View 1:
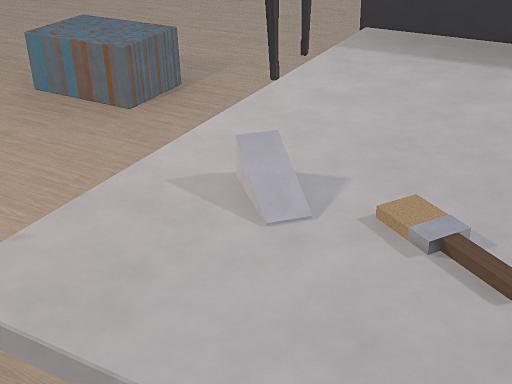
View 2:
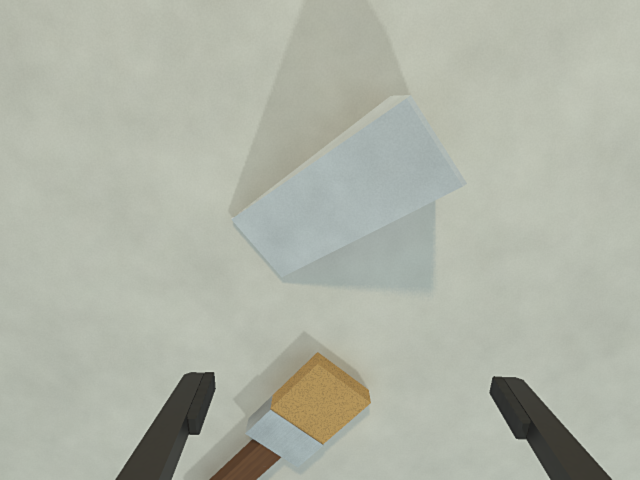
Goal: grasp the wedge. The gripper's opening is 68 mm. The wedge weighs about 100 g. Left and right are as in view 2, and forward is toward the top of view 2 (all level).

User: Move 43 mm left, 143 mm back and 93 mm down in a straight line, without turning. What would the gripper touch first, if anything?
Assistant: Nothing
